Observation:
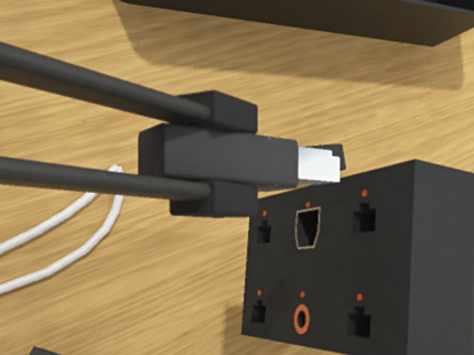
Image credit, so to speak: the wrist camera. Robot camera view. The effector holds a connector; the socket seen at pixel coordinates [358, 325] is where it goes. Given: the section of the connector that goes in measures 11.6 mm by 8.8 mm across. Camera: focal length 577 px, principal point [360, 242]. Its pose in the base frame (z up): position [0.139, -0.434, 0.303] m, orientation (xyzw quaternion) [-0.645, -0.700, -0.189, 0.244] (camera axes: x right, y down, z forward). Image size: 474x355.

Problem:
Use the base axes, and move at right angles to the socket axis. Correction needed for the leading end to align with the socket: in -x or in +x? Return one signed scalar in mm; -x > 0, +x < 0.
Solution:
-43.1

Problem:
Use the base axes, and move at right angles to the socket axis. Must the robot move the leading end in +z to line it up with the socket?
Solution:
No

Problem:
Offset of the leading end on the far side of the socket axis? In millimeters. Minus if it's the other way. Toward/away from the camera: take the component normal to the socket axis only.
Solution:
-1.8

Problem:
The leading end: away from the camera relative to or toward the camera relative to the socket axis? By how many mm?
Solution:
Toward, 1.8 mm
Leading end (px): [327, 171]

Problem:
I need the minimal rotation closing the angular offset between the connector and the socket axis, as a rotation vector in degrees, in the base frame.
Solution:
[5, 0, -6]

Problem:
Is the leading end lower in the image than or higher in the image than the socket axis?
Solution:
Higher
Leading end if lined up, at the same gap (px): [307, 324]
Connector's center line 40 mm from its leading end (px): [191, 158]

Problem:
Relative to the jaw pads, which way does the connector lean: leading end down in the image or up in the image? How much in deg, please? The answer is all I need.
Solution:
0°

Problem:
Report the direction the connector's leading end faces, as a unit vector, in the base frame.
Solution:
[-0.10, 0.99, -0.08]

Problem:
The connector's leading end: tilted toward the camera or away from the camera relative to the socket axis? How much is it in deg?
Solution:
Away, 5°
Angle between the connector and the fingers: 23°
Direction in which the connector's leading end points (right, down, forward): [0.76, 0.00, 0.65]

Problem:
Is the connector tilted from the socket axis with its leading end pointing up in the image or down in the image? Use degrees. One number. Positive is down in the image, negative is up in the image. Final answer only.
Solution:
-5

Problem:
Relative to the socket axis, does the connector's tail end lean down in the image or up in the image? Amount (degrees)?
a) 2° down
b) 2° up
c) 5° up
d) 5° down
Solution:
d
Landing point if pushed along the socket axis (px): [377, 181]
